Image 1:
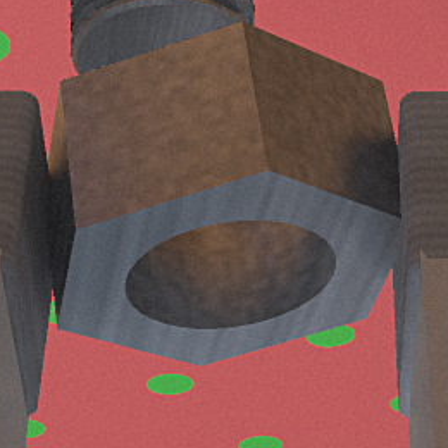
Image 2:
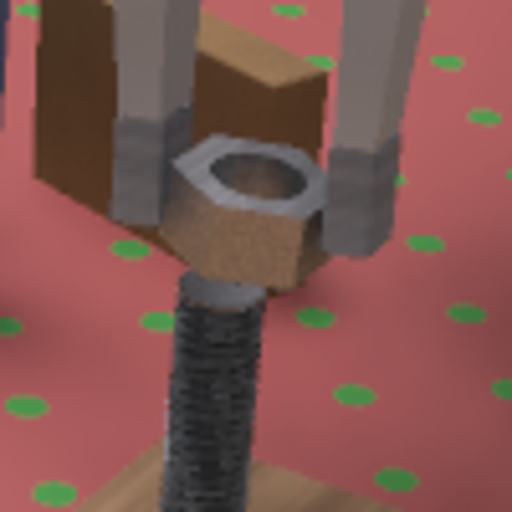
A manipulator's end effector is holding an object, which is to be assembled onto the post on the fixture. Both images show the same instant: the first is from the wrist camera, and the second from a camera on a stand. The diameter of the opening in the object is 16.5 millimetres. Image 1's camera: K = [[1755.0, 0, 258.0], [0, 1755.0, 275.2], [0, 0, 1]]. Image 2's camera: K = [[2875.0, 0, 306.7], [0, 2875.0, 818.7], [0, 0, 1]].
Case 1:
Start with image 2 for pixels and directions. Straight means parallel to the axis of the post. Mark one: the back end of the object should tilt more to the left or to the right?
left
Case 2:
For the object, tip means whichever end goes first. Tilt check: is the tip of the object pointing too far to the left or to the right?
left
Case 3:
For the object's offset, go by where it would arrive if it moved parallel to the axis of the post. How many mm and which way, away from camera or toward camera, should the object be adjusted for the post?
0.9 mm away from the camera.
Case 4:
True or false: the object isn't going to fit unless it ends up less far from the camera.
False
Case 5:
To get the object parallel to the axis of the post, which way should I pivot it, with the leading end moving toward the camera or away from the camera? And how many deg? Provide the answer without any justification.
Toward, 1.5°
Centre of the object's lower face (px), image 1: (208, 133)
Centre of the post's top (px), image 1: (164, 59)
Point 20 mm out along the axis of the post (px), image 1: (169, 267)
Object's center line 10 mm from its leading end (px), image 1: (225, 237)
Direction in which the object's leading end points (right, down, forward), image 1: [-0.14, -0.86, 0.49]
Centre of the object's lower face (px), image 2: (244, 248)
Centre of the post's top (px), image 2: (222, 284)
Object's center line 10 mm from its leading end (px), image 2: (255, 195)
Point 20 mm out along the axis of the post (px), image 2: (231, 176)
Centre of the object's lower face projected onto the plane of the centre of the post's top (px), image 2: (241, 288)
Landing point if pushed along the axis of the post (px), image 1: (205, 58)
